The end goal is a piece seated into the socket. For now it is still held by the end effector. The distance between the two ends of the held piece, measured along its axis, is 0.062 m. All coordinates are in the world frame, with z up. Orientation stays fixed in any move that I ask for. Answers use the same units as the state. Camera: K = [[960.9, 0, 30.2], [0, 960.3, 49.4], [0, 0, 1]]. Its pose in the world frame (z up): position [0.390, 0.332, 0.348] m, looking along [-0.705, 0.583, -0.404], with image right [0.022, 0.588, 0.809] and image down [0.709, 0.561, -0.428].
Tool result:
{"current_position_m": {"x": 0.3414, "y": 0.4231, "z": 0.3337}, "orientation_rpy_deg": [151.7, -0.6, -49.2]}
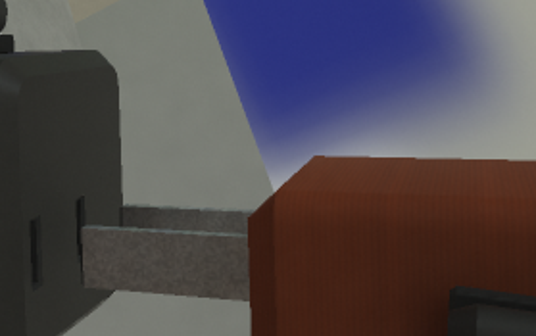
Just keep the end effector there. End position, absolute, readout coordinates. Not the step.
{"x": 0.3414, "y": 0.4231, "z": 0.3337}

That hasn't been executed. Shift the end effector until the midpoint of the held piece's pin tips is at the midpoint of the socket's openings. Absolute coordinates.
{"x": 0.3412, "y": 0.4200, "z": 0.3300}
